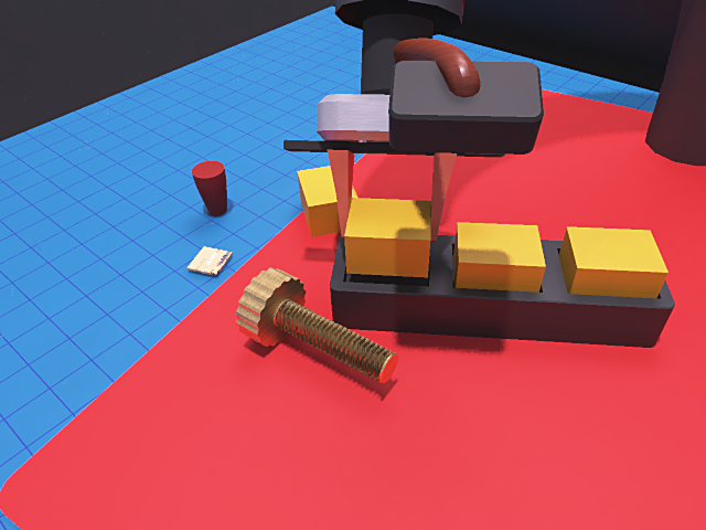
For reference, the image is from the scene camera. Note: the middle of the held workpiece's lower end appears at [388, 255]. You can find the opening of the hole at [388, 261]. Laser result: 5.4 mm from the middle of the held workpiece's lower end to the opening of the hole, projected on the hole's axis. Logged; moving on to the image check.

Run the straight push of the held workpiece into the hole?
Yes. It's lined up and straight, so push it straight in.
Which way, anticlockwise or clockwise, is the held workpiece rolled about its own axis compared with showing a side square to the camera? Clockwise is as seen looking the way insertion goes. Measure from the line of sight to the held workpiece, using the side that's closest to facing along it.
clockwise
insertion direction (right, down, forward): [0.03, 0.74, 0.67]
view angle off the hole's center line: 48 degrees
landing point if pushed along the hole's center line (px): [388, 261]
